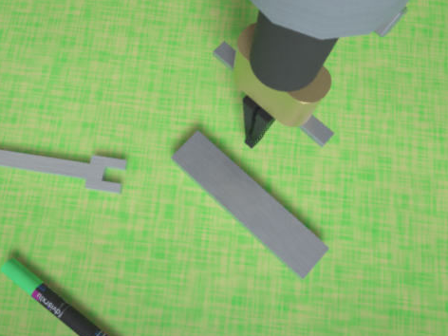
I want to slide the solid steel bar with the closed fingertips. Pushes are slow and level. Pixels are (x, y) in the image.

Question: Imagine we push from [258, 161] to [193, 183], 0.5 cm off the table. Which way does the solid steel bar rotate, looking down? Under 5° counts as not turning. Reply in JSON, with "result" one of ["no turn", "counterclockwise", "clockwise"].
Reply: {"result": "counterclockwise"}
